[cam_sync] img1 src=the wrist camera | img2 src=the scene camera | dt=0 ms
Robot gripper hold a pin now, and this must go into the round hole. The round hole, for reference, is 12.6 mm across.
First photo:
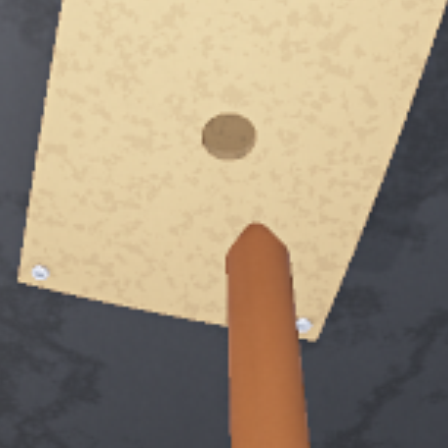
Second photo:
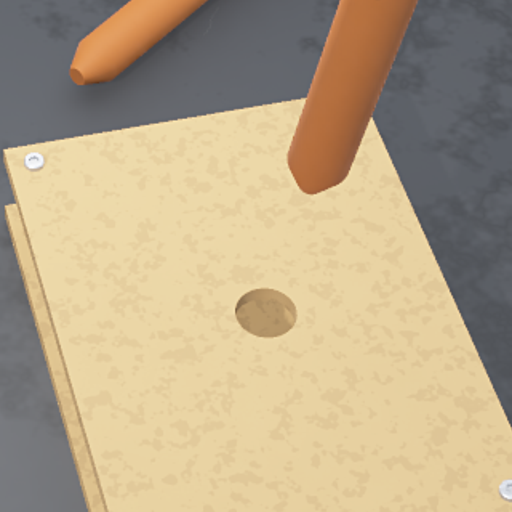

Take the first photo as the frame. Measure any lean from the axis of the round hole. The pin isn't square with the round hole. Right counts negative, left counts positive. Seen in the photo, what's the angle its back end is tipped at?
-2°
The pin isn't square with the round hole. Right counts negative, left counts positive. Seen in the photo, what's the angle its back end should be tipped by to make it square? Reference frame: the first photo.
2°
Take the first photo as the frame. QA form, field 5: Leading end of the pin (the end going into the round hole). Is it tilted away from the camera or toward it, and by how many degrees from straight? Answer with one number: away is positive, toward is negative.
-7°
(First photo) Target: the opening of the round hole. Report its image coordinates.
(229, 137)
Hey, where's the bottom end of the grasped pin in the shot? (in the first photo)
(255, 231)
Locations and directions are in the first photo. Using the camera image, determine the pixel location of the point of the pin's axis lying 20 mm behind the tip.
(261, 311)
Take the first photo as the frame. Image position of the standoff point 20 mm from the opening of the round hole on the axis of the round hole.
(228, 185)
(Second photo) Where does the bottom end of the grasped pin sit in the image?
(310, 184)
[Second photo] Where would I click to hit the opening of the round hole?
(266, 312)
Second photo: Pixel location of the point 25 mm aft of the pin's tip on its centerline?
(341, 101)
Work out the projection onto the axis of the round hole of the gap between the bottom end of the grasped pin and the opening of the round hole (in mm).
36.5 mm
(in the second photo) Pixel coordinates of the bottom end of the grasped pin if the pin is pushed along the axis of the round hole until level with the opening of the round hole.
(287, 303)
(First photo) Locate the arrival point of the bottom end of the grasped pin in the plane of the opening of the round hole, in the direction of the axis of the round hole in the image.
(251, 136)
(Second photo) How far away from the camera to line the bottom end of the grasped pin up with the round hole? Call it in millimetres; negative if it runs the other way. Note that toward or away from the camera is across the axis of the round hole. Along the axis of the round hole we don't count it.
-3.4
